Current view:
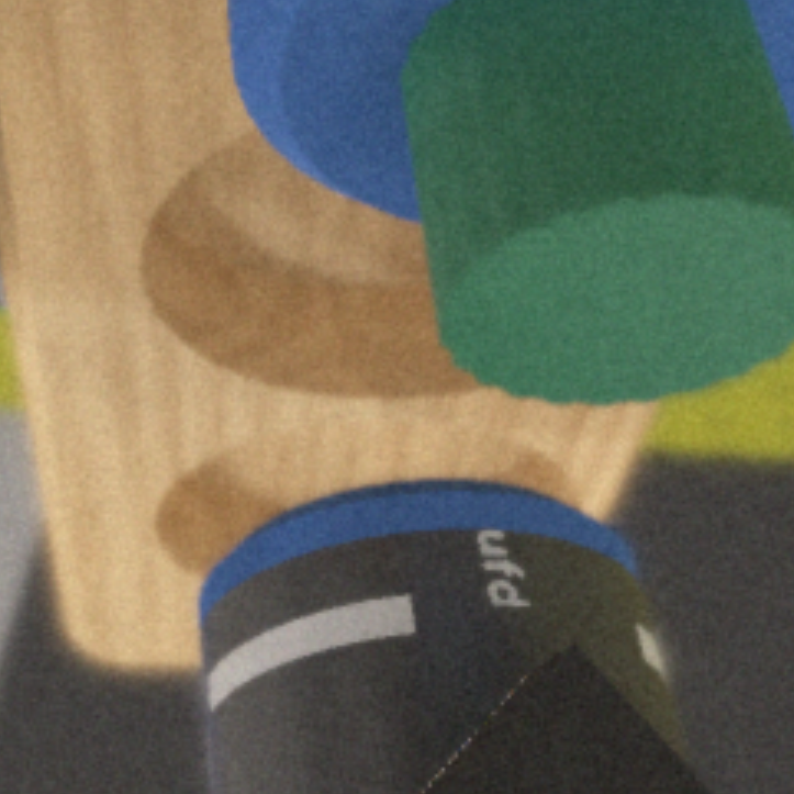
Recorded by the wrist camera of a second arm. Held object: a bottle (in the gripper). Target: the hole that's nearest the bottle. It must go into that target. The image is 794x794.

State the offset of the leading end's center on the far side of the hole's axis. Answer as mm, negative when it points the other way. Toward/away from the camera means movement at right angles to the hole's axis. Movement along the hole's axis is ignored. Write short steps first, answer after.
Leading end at [407, 566], hole at [412, 263]
Gap along the axis ≈ 18.9 mm
Pushed straight in, it lands at [378, 323]
Its miss has a component of 56.4 px farther from the camera
Scale that way ≈ 7.61 px/mm
Offset = 56.4 / 7.61 = 7.4 mm
Final answer: 7.4

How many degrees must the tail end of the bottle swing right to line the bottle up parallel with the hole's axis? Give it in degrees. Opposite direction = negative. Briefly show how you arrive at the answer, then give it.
Leading end at [407, 566]
10 mm back along its center line: [432, 717]
If it were straight, that would be at [426, 719]
The difference has a component of 6.6 px right
At about 16.42 px/mm, that's 6.6 / 16.42 = 0.4 mm
Its tail end leans asin(0.4 / 10) = 2° that way, so its leading end points left
Final answer: -2

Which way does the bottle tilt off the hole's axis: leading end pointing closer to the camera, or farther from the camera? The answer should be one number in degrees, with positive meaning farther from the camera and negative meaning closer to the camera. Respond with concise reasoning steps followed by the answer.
Leading end at [407, 566]
10 mm back along its center line: [432, 717]
If it were straight, that would be at [426, 719]
The difference has a component of 1.2 px closer to the camera
At about 5.49 px/mm, that's 1.2 / 5.49 = 0.2 mm
Its tail end leans asin(0.2 / 10) = 1° that way, so its leading end points farther from the camera
Final answer: 1
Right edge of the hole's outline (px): [696, 231]
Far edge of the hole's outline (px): [427, 396]
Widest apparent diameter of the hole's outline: 557 px
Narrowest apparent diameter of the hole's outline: 310 px
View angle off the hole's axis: 56°
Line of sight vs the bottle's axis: 65°
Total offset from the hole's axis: 8.0 mm
